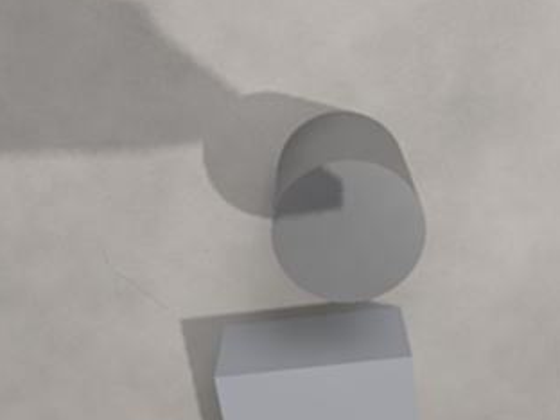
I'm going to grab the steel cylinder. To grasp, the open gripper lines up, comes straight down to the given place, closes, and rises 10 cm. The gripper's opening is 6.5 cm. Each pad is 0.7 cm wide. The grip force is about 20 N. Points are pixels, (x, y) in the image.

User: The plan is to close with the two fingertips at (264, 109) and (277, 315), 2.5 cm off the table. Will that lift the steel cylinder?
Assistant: No.
